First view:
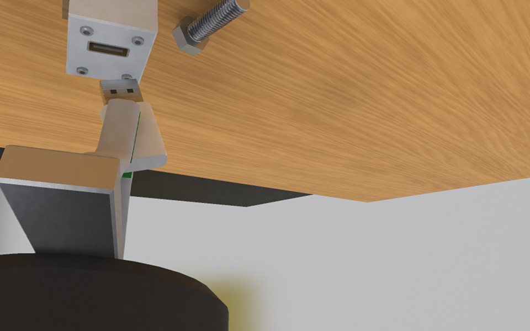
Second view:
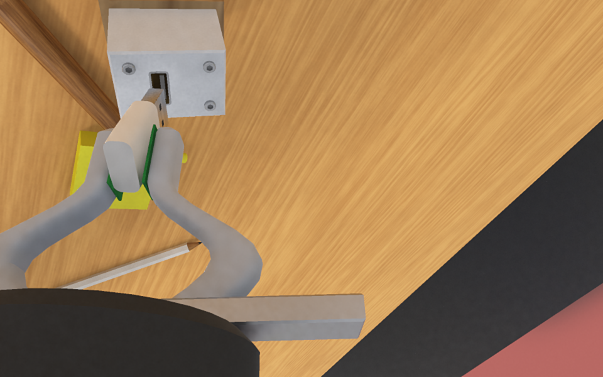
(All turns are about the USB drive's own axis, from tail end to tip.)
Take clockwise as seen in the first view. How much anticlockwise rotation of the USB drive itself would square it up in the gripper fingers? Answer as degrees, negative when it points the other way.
4
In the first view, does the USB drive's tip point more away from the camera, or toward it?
Away
